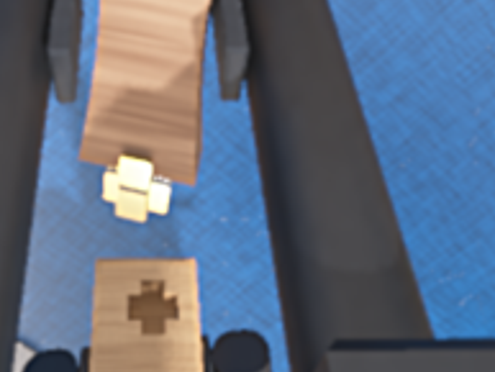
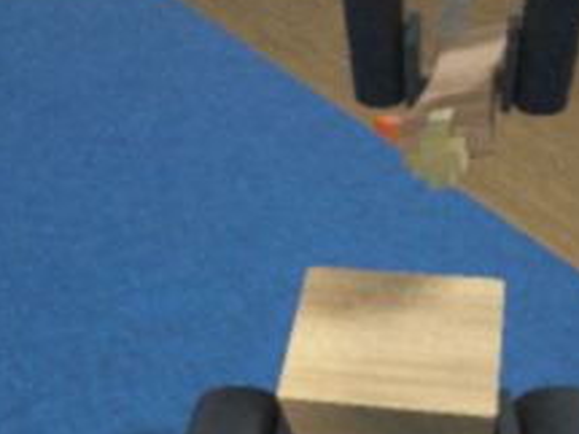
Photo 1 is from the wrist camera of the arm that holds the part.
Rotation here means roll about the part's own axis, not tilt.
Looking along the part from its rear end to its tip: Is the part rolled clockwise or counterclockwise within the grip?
clockwise
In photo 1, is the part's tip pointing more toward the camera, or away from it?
away
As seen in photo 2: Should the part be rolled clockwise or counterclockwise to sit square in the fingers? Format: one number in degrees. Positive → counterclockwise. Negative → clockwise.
-13
